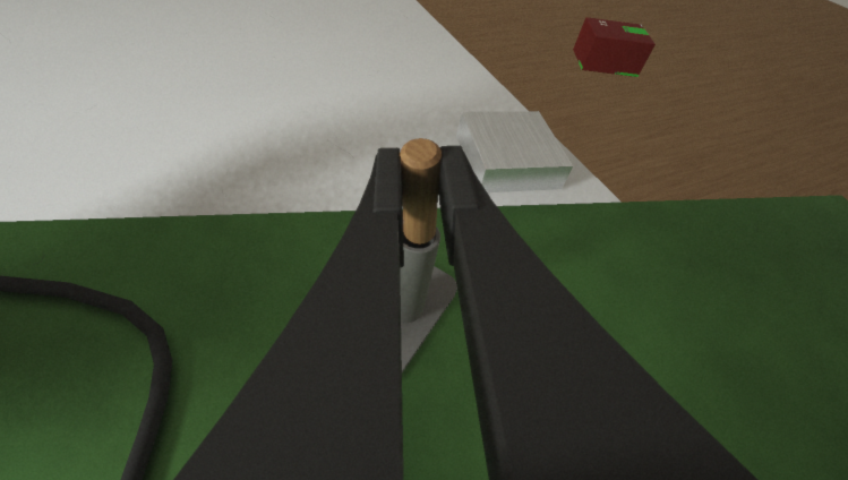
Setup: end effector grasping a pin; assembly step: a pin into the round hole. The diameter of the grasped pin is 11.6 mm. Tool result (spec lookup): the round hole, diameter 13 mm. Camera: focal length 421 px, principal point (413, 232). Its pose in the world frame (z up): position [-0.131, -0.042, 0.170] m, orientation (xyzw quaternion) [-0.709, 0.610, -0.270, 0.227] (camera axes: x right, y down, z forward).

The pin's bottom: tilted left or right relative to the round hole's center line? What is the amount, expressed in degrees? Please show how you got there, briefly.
Bottom at (419, 232)
30 mm back along its center line: (420, 179)
If it were straight, that would be at (430, 169)
The difference has a component of 8.4 px left
At about 3.25 px/mm, that's 8.4 / 3.25 = 2.6 mm
Its upper end leans asin(2.6 / 30) = 5° that way, so its bottom points right
So: 5° right
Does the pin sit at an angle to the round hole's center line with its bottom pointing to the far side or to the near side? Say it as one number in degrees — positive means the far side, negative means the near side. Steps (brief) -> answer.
If it were straight, the pin would be seen about 41° from end-on
It's seen about 32° from end-on
Its upper end leans 41 - 32 = 9° to the near side, so its bottom points to the far side
So: 9
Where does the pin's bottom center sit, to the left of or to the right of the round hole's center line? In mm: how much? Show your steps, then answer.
Bottom at (419, 232), round hole at (417, 233)
Gap along the axis ≈ 1.0 mm
Pushed straight in, it lands at (419, 233)
Its miss has a component of 1.9 px right
Scale that way ≈ 2.73 px/mm
Offset = 1.9 / 2.73 = 0.7 mm
So: 0.7 mm right
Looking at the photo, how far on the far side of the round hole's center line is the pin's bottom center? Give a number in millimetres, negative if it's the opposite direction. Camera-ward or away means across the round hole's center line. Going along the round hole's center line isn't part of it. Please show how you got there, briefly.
Bottom at (419, 232), round hole at (417, 233)
Gap along the axis ≈ 1.0 mm
Pushed straight in, it lands at (419, 233)
Its miss has a component of 0.4 px to the far side
Scale that way ≈ 2.05 px/mm
Offset = 0.4 / 2.05 = 0.2 mm
So: 0.2
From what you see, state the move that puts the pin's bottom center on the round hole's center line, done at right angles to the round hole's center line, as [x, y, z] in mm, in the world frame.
[-0.2, 0.7, 0.0]
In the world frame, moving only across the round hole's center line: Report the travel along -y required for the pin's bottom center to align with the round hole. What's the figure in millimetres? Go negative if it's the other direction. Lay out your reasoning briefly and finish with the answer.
Move right ≈ -0.7 mm, along [-0.03, -1.00, 0.00]
Move to the far side ≈ -0.2 mm, along [1.00, -0.03, 0.00]
y: -0.7 × -1.0 + -0.2 × -0.03 = 0.7 mm
So: -0.7
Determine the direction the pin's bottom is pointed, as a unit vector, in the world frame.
[0.17, -0.09, -0.98]
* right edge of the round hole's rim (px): (434, 236)
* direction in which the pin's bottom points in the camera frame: [0.00, 0.53, 0.85]
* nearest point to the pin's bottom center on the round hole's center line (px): (417, 232)
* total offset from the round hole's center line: 0.7 mm
